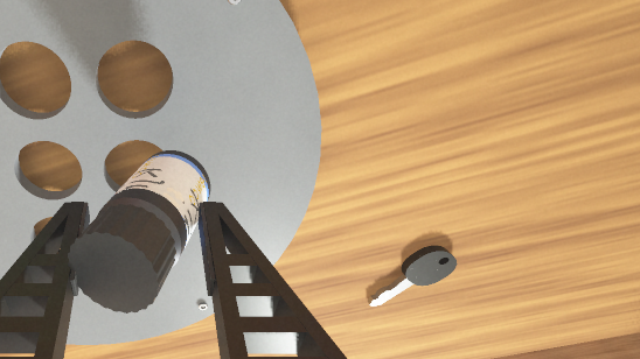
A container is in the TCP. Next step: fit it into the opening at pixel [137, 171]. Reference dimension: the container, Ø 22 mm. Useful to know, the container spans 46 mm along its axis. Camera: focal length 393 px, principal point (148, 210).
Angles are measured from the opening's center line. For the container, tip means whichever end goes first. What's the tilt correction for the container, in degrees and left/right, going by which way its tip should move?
20.3° left
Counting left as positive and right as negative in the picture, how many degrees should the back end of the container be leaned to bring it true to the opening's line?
-20.3°
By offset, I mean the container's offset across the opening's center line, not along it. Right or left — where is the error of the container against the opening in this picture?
Right
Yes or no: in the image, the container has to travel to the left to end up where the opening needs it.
Yes
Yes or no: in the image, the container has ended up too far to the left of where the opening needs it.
No
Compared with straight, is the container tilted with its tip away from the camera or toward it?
It's tilted with its tip away from the camera.
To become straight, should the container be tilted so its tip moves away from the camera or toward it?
It should be tilted so its tip moves toward the camera.
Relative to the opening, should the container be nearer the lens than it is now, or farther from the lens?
Farther
